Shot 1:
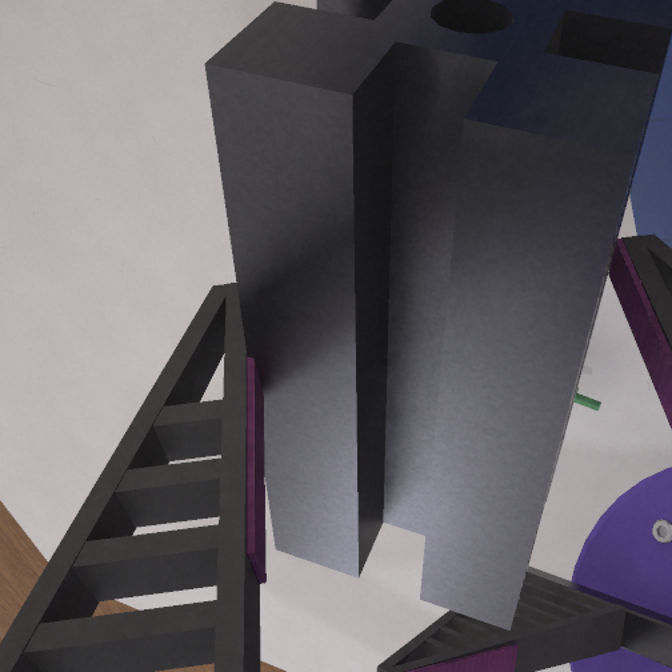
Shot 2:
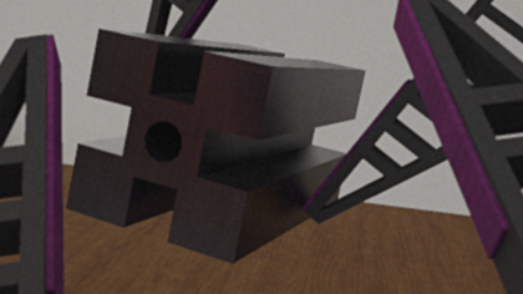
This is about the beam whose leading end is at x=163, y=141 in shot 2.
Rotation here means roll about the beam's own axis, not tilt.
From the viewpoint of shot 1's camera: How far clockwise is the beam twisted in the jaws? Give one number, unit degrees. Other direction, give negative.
+27

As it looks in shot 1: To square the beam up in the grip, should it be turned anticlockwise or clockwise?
Anticlockwise

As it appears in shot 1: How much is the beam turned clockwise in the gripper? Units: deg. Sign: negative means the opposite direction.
+27

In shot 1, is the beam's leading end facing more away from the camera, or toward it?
Away
